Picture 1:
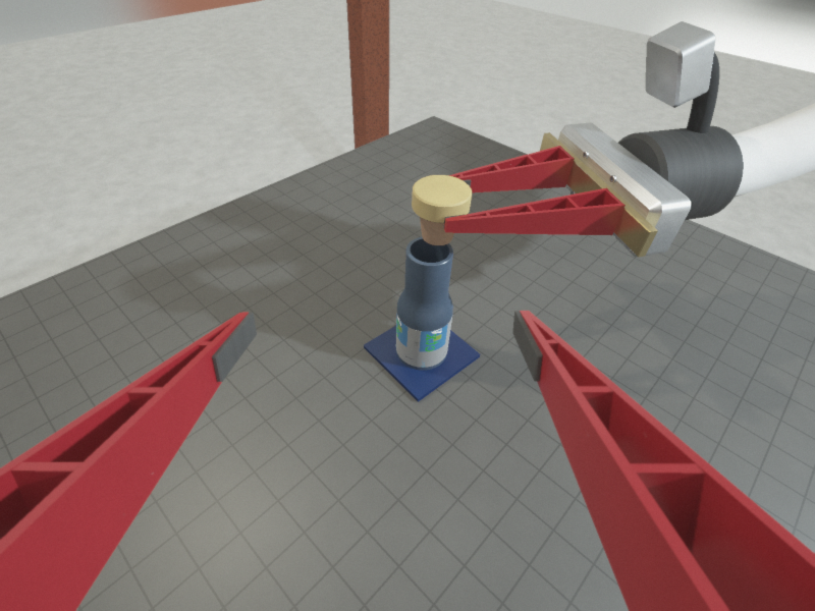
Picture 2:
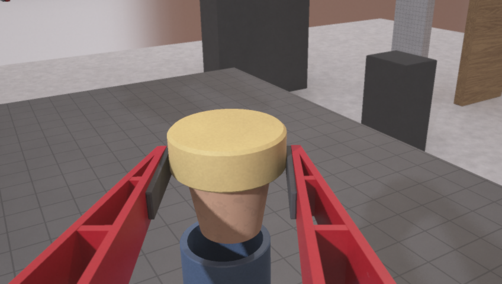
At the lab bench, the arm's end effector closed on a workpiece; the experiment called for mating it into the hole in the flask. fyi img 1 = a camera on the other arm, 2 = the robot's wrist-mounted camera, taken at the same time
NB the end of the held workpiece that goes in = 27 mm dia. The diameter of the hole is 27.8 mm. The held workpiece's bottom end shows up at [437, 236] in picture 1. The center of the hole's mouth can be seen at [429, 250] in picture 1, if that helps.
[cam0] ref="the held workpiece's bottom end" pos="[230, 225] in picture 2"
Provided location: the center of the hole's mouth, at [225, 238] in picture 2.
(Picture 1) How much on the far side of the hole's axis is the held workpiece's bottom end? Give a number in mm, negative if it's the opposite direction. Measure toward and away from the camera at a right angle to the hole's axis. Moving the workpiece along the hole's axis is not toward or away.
5

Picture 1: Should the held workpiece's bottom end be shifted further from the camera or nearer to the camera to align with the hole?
nearer

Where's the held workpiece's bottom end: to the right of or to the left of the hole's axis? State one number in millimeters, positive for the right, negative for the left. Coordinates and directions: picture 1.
4

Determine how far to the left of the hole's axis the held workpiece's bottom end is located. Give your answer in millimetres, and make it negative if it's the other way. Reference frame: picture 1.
-4

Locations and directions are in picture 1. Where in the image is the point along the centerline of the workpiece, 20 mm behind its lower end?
[439, 211]

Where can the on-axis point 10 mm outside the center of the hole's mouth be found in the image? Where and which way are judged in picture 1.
[430, 238]

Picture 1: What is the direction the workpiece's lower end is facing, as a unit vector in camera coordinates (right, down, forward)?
[-0.03, 0.71, 0.71]

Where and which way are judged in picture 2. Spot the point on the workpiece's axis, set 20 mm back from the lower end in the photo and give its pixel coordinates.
[228, 174]

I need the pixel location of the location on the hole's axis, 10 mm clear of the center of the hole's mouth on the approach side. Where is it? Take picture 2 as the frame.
[224, 214]

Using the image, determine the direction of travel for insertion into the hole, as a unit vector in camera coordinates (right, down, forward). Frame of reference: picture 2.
[0.02, 0.92, 0.39]

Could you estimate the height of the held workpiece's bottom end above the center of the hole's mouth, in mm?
9 mm

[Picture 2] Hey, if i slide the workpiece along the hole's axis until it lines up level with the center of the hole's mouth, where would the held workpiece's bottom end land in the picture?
[231, 247]

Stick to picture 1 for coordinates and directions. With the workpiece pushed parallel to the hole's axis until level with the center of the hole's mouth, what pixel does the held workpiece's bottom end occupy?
[436, 246]
